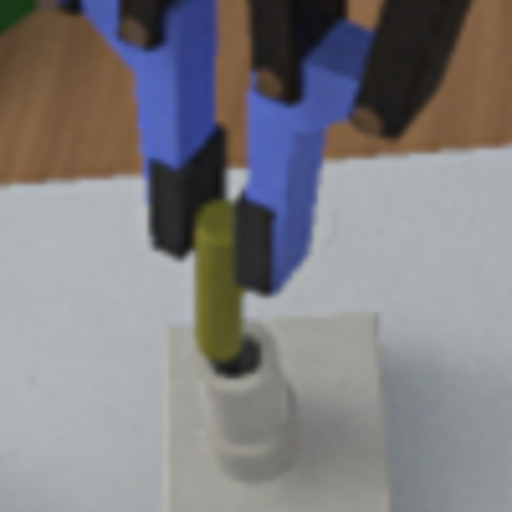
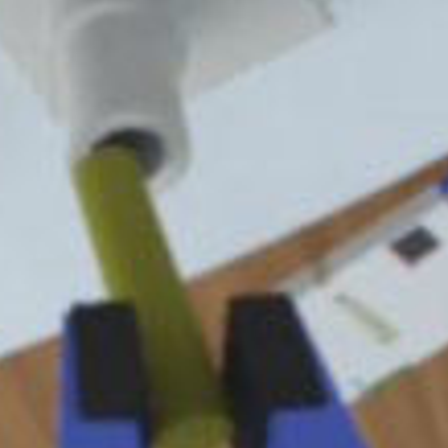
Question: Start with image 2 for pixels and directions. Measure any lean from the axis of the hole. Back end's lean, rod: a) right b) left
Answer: a
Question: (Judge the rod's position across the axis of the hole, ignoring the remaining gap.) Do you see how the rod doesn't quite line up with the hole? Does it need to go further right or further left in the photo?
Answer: It needs to go further right.
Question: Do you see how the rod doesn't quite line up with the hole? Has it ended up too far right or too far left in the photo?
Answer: It's ended up too far left.
